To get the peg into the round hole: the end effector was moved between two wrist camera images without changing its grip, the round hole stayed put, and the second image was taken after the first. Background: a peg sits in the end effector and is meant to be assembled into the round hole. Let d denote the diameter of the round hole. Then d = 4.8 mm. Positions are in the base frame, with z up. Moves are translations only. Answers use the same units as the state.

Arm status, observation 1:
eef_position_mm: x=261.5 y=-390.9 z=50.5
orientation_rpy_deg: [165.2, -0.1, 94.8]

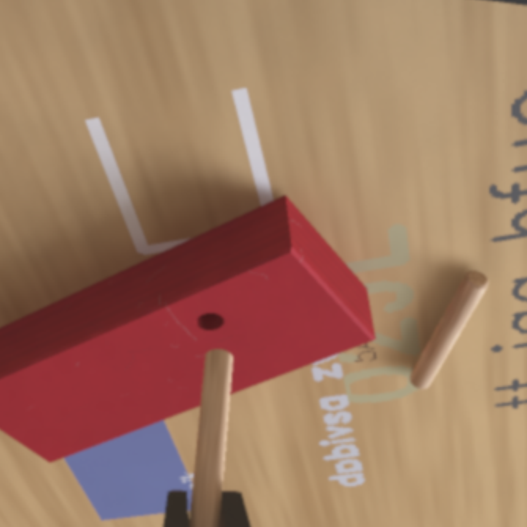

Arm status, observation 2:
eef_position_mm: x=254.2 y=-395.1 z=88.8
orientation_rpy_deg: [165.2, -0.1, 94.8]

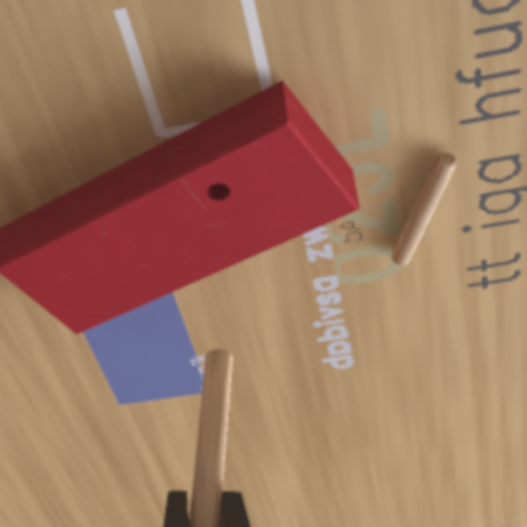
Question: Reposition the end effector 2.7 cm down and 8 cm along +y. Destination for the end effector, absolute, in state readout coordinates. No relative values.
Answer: x=254.2 y=-315.1 z=61.8
